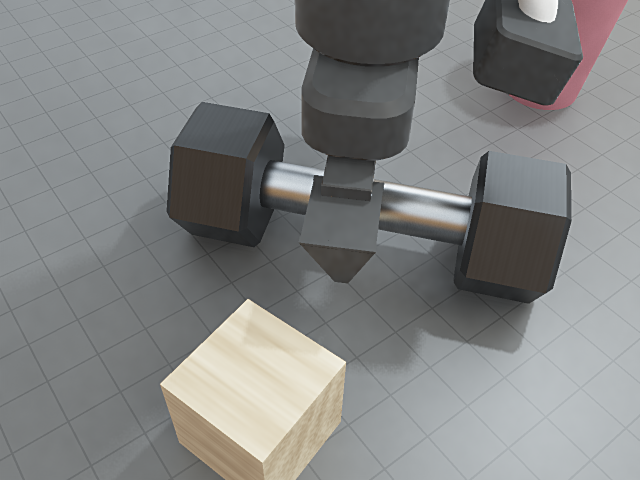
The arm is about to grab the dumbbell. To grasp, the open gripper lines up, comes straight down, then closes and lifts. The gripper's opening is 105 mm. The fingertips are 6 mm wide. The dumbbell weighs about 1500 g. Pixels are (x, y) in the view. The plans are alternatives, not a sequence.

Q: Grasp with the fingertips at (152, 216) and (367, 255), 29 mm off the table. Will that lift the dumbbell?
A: No.

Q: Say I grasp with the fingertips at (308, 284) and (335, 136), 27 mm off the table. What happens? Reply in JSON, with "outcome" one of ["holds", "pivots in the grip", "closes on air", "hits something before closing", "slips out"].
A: {"outcome": "pivots in the grip"}
